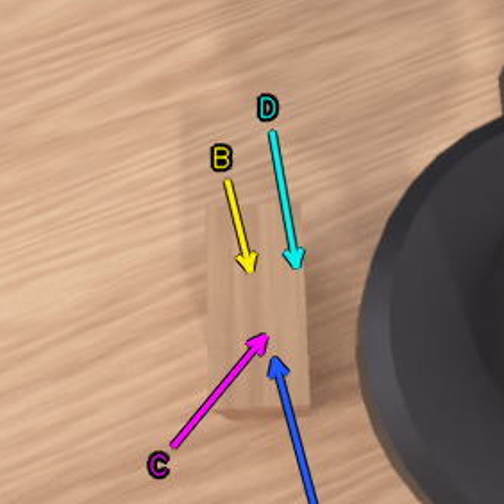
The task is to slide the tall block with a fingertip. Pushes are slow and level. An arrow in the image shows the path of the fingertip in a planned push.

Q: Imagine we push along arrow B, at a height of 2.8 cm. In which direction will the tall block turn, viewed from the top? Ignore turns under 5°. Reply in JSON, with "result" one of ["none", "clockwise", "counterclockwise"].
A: {"result": "none"}
